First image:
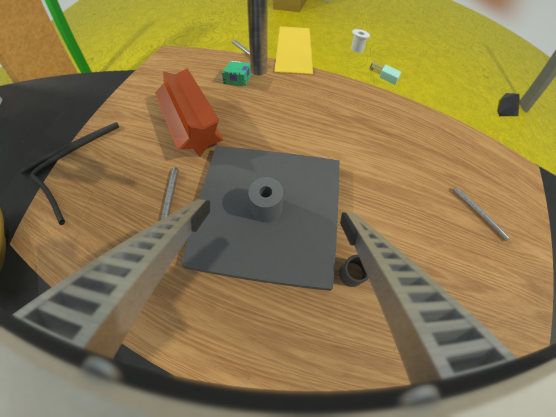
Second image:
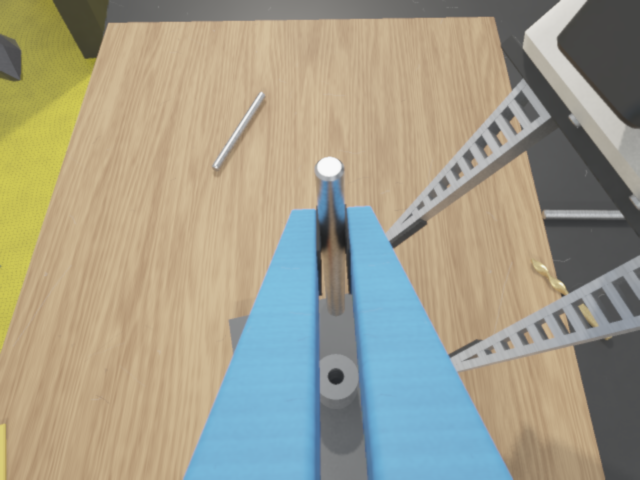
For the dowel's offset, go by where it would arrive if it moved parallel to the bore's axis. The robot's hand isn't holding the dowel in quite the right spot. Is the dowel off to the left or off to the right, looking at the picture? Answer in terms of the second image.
It's off to the right.
